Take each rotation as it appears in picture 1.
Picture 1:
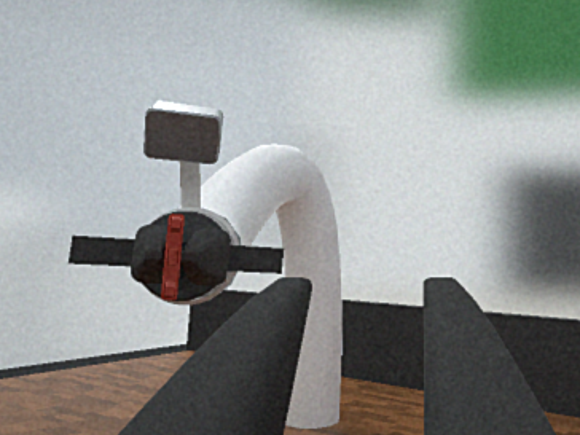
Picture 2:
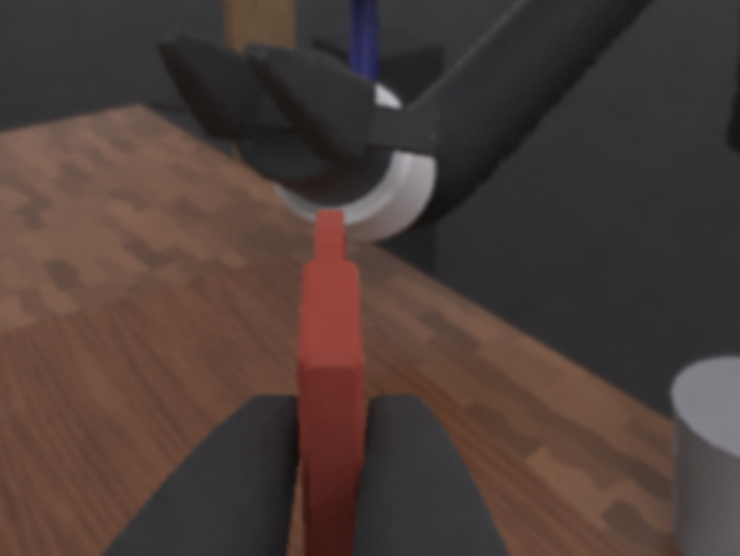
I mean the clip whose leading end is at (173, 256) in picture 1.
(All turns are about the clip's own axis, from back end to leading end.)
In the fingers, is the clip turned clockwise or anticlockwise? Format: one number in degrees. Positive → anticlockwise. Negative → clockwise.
2

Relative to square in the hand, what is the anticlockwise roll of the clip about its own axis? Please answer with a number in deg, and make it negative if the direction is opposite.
2

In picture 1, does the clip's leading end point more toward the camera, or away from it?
Toward
